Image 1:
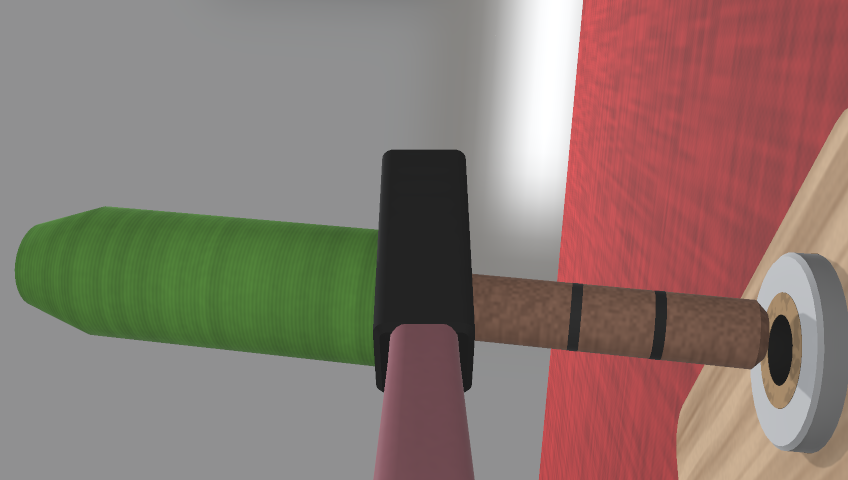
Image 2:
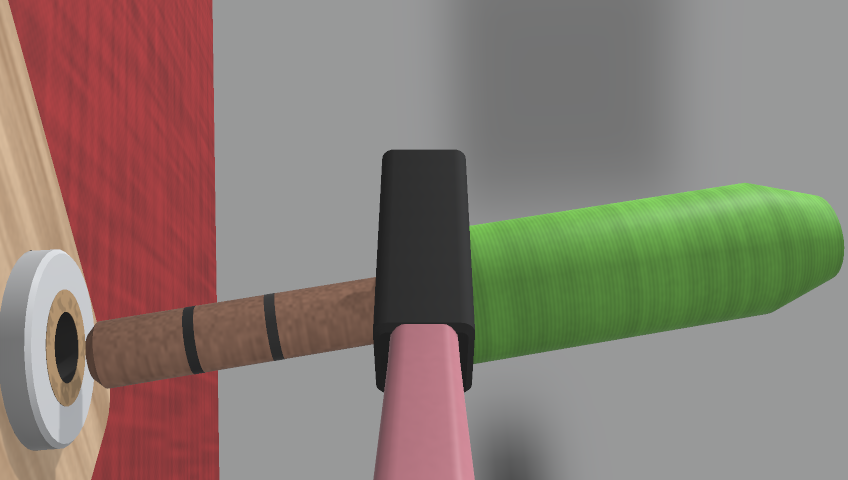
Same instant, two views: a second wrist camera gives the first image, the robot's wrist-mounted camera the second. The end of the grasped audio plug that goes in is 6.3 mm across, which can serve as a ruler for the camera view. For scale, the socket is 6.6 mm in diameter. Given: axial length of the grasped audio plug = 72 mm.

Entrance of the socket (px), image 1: [780, 350]
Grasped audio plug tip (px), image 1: [763, 335]
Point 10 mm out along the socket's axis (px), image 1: [670, 341]
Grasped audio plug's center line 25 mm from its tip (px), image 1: [490, 308]
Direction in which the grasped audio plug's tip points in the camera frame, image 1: [0.98, 0.09, -0.16]
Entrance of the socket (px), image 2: [66, 347]
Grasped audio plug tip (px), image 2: [93, 356]
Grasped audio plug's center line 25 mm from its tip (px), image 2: [358, 313]
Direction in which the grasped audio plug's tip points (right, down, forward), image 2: [-0.98, 0.15, -0.09]
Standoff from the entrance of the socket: 1.9 mm
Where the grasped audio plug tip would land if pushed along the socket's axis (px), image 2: [71, 357]
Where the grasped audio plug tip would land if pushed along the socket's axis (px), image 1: [785, 337]

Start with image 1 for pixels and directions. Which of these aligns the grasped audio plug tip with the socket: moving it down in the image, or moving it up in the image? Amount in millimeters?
1.2 mm down

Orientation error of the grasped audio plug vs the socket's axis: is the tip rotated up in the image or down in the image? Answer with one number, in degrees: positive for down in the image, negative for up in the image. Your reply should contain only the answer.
1

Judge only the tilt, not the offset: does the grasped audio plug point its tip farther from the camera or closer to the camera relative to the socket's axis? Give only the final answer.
Closer

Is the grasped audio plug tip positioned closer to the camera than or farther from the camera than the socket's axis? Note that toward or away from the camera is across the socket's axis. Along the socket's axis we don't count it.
Closer

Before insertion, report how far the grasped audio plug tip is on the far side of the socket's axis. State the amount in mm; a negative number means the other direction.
-1.2

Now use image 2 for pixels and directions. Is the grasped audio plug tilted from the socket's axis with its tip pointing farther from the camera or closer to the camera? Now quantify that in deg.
0 deg

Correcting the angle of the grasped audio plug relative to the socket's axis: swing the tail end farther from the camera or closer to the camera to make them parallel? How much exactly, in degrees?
0 deg

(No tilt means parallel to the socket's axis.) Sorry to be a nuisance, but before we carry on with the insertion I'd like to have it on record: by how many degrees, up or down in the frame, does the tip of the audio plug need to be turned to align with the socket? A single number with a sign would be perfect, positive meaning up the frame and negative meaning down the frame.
+6°
